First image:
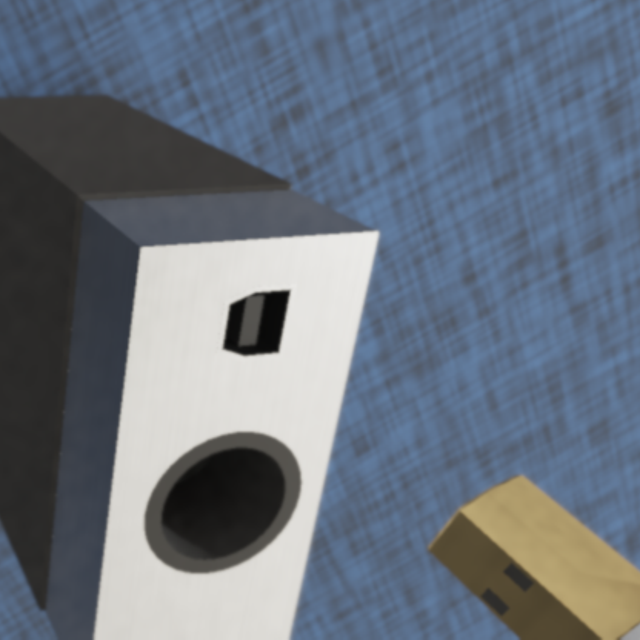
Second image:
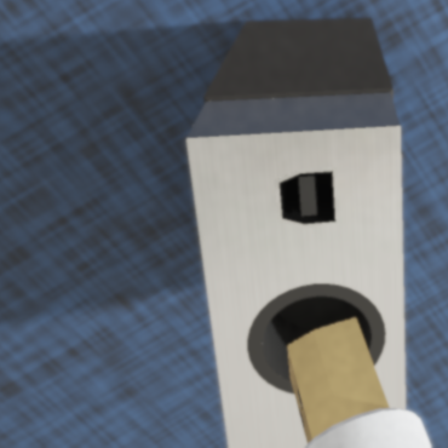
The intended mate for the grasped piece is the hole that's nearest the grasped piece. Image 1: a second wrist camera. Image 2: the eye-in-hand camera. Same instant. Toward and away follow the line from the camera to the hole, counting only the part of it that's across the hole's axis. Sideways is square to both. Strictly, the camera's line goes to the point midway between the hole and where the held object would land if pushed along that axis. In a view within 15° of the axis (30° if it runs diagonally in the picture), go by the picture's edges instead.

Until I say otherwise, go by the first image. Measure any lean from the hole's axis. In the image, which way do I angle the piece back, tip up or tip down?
Tip down
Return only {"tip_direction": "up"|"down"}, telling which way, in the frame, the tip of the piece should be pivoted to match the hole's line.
{"tip_direction": "down"}
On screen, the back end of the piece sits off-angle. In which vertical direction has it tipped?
Down
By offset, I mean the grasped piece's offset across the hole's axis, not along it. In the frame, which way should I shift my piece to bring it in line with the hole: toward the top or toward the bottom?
top
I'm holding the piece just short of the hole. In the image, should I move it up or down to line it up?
up
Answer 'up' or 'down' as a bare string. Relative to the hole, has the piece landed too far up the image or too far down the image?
down
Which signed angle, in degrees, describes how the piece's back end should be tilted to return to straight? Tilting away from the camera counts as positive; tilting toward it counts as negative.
-21°
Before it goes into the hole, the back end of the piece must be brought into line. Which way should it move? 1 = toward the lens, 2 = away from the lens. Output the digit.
1
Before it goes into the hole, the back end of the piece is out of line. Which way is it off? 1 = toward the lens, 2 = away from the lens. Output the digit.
2
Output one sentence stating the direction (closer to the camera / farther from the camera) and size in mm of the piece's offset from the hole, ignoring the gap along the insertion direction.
The piece is 3.9 mm farther from the camera.
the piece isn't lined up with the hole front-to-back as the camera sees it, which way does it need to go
forward, toward the camera
